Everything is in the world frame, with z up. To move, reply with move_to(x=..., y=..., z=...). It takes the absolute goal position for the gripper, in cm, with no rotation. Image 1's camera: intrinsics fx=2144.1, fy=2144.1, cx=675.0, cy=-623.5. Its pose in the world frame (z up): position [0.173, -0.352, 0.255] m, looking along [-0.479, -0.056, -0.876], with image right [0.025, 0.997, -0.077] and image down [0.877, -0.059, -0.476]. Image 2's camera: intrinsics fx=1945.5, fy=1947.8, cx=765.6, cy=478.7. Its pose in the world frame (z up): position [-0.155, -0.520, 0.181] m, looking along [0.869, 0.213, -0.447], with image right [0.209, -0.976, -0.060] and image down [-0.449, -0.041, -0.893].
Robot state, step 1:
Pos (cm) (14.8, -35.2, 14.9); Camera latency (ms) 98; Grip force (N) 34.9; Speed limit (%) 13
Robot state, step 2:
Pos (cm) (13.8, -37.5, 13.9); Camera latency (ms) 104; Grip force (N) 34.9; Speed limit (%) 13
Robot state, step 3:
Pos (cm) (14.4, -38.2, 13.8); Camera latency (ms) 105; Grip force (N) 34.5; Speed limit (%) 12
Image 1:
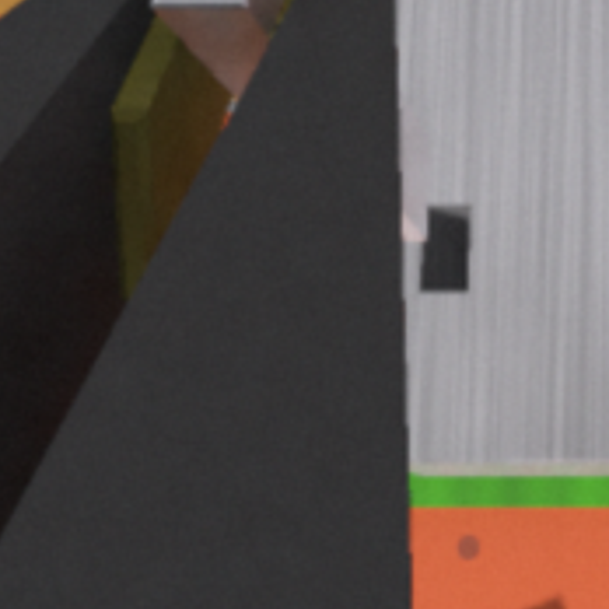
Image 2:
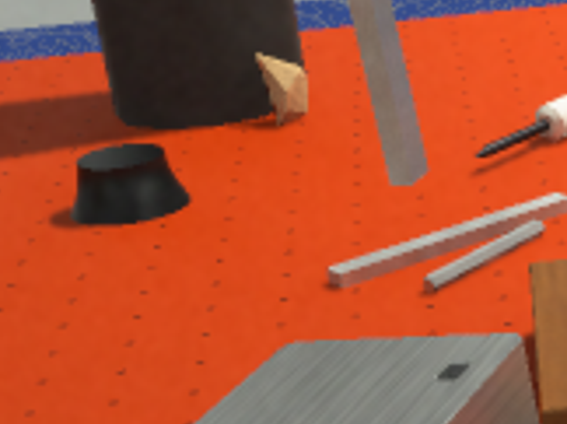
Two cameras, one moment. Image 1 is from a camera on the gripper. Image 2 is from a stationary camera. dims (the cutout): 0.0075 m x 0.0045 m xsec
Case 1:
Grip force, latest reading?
34.5 N

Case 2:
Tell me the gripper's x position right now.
14.4 cm

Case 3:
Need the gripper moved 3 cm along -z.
move_to(x=14.4, y=-38.2, z=10.8)
